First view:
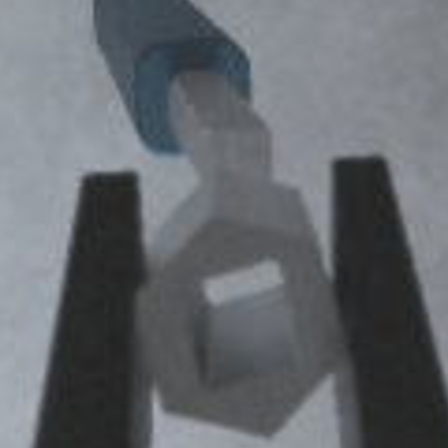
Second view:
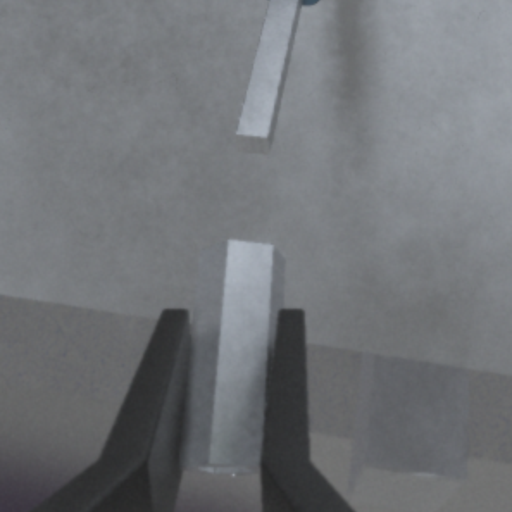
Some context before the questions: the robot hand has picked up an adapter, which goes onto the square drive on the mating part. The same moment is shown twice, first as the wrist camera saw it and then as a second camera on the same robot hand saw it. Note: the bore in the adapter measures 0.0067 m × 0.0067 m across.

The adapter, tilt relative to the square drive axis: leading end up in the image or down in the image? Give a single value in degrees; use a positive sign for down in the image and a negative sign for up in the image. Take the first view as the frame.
5
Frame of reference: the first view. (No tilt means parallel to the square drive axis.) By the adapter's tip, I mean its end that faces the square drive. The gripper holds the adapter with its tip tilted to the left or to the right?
The tip is tilted to the right.
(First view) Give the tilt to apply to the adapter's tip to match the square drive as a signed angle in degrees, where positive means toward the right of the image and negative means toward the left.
-7°
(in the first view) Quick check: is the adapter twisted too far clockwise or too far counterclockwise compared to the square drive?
counterclockwise
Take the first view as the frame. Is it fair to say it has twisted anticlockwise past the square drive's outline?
Yes
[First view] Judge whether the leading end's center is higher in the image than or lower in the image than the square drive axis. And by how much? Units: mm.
lower, 3 mm
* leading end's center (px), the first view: [238, 253]
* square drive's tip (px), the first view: [240, 162]
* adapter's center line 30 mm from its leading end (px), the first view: [240, 319]
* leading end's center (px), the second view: [243, 253]
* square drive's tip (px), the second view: [252, 144]
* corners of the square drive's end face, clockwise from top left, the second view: [234, 133], [267, 137], [270, 155], [237, 151]
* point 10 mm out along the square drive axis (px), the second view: [241, 191]
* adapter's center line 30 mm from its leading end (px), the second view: [228, 453]
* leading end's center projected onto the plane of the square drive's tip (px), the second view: [268, 138]
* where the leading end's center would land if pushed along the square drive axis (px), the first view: [207, 196]
